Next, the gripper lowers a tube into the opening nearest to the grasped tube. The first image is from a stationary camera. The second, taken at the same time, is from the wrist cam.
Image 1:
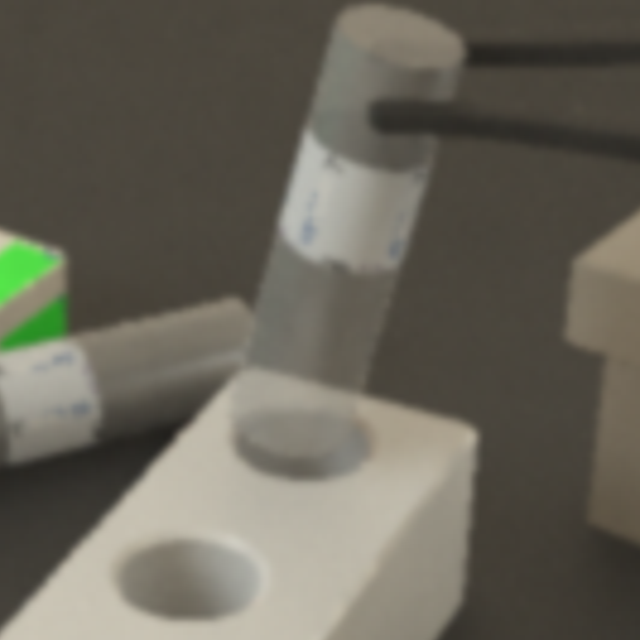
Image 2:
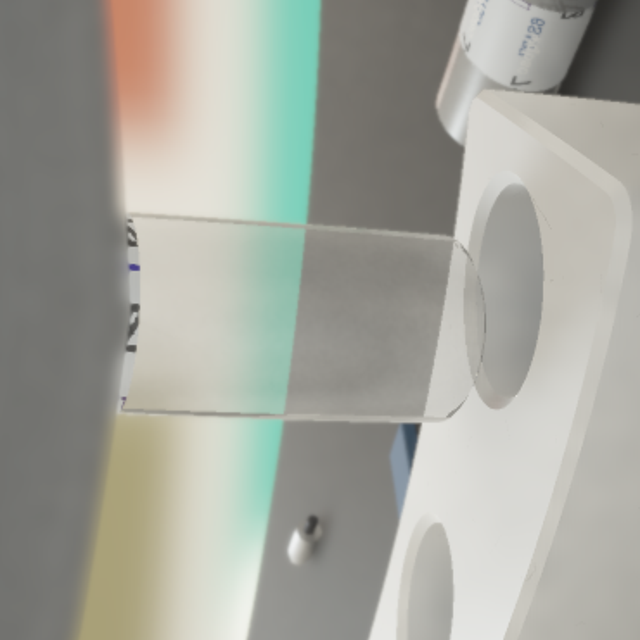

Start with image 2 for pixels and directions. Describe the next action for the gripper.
Swing the tube's rear end 12° further from the camera, pivoting on its tip. Shift the tube 5.4 mm toward the top of the picture and 3.6 mm nearer to the camera. Then guide it straight in.
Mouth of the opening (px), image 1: (303, 440)
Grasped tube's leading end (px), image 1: (286, 426)
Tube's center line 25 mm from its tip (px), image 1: (317, 321)
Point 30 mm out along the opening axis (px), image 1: (309, 312)
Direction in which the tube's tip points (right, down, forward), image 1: [-0.25, 0.82, 0.52]
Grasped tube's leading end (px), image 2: (443, 329)
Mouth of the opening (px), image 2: (499, 290)
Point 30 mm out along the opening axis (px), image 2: (276, 279)
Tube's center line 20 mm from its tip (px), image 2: (306, 322)
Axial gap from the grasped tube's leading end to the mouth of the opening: 6.5 mm
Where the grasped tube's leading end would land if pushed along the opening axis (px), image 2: (488, 331)
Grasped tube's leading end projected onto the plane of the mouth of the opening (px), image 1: (285, 453)
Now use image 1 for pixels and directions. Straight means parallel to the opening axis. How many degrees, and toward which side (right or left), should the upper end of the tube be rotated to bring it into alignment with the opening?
12° to the left
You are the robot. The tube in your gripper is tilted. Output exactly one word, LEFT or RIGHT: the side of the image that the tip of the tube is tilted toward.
LEFT
